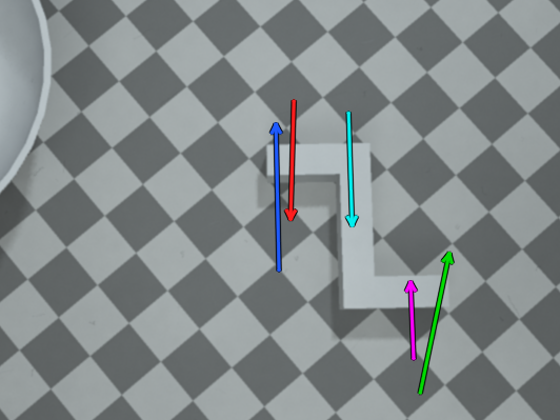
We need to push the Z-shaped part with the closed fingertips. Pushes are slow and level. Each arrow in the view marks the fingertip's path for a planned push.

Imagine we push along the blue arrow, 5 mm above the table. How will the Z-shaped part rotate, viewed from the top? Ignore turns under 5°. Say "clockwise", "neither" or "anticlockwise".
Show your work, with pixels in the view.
The push goes from (278, 270) to (275, 124).
In the view, it goes mostly up.
The center of mass is at (354, 227).
The push's line passes left of the center of mass.
Pushing up, left of the center of mass, turns it clockwise.
Answer: clockwise
